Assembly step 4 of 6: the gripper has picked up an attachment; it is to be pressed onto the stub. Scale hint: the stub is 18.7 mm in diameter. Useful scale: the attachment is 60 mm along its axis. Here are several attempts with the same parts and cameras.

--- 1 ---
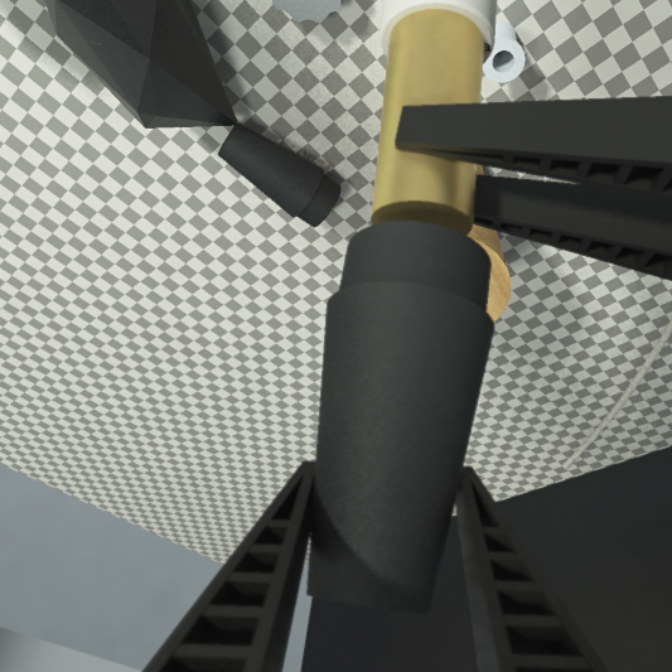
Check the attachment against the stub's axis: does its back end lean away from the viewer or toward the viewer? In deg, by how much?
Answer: toward, 7°
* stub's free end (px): x=421, y=224

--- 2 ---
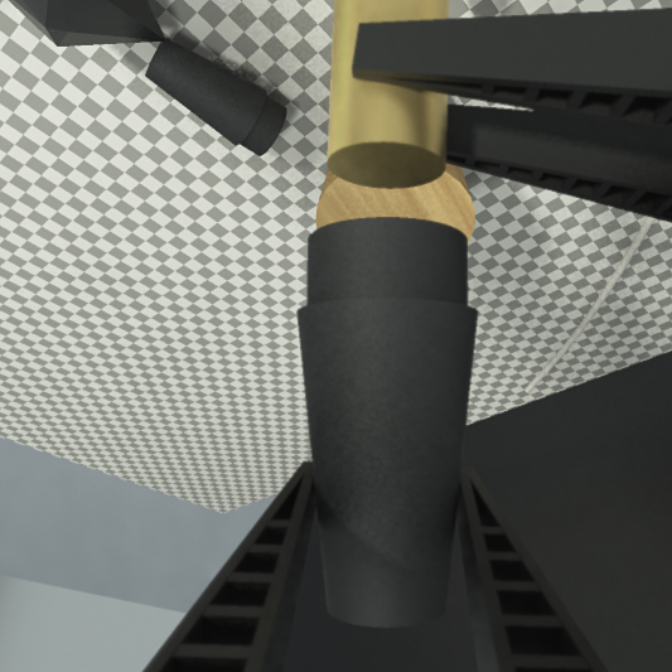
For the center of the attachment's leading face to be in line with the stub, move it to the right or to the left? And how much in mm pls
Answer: left, 0.6 mm
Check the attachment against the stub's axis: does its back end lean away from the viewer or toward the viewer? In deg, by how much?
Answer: away, 1°
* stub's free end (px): x=386, y=167
